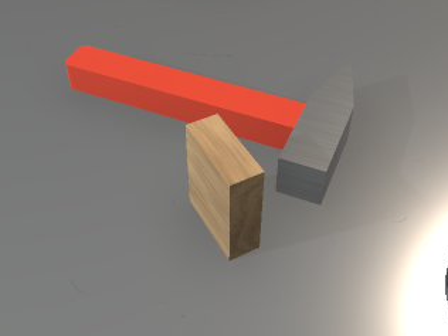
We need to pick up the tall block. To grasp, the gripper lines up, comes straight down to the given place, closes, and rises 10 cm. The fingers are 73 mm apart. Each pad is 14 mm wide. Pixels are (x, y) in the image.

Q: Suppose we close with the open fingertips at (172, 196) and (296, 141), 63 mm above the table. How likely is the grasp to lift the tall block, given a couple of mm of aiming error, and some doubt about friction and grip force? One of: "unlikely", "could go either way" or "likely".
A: could go either way
